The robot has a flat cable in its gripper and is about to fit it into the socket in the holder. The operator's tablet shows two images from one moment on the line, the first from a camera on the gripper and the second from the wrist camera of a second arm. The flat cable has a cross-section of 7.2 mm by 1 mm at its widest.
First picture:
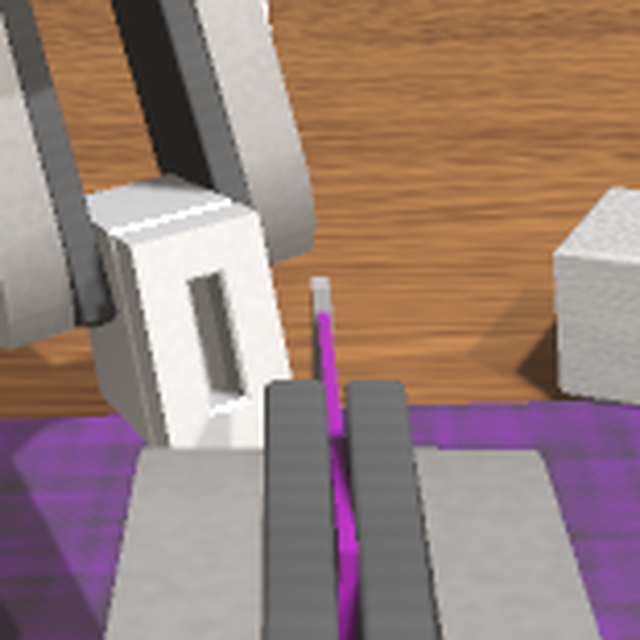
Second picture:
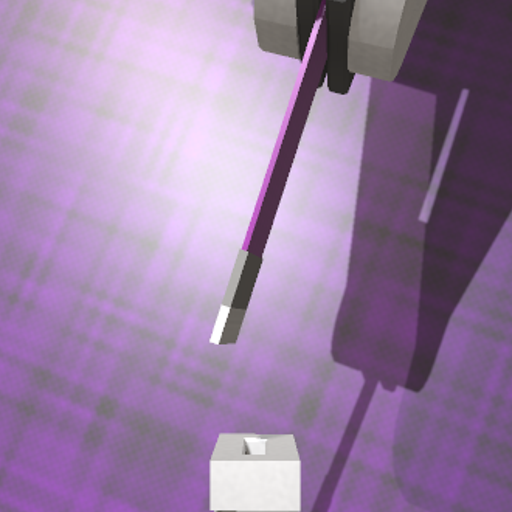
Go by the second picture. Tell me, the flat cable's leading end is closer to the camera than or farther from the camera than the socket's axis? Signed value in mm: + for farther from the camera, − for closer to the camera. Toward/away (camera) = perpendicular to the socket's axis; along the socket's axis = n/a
-2
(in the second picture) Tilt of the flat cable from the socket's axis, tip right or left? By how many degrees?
18° left
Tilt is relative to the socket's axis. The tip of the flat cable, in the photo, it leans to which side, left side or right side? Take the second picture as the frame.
left
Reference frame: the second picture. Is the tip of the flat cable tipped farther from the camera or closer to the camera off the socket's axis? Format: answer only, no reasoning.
farther
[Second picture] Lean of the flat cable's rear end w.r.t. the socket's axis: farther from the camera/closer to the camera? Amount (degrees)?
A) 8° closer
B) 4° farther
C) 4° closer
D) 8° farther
C
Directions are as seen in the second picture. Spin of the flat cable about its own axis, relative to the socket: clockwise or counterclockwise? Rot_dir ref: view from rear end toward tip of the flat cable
clockwise
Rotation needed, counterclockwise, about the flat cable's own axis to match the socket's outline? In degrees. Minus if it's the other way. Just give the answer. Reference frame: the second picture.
12
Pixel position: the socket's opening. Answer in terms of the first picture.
[217, 341]
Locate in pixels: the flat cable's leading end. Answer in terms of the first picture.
[319, 336]
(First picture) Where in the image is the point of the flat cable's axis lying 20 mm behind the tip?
[327, 429]
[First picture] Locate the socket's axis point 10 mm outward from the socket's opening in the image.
[264, 376]
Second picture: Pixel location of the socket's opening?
[255, 446]
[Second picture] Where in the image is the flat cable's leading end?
[223, 342]
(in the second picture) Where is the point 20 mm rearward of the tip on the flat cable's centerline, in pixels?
[281, 164]
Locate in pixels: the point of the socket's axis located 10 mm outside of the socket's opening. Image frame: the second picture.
[255, 355]
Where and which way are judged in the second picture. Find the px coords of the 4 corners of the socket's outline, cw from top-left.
[246, 439], [265, 439], [265, 453], [244, 453]
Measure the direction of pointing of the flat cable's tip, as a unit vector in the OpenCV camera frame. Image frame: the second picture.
[-0.31, 0.95, 0.07]
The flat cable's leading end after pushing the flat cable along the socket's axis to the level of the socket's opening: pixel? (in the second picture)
[223, 449]
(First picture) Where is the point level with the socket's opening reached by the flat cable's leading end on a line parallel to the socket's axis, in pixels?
[260, 300]
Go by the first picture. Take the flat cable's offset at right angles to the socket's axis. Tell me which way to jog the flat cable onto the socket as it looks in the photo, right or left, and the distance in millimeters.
Left, 3 millimeters
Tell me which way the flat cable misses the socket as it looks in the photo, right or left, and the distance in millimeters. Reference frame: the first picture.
Right, 3 millimeters
